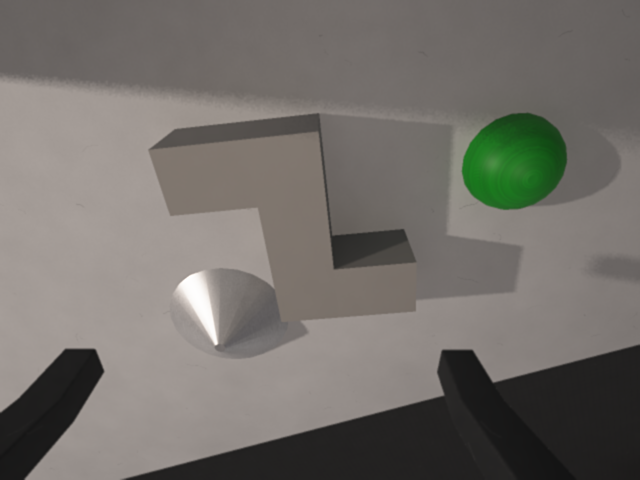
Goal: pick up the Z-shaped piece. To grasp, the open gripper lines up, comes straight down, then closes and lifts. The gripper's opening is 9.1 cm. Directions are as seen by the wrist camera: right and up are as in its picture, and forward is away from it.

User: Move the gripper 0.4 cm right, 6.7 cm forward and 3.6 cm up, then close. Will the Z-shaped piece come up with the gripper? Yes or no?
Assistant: Yes

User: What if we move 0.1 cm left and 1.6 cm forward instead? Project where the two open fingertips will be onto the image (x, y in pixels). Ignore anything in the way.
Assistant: (125, 345) and (420, 345)

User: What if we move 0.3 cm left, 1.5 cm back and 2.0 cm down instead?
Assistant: (53, 464) and (446, 465)
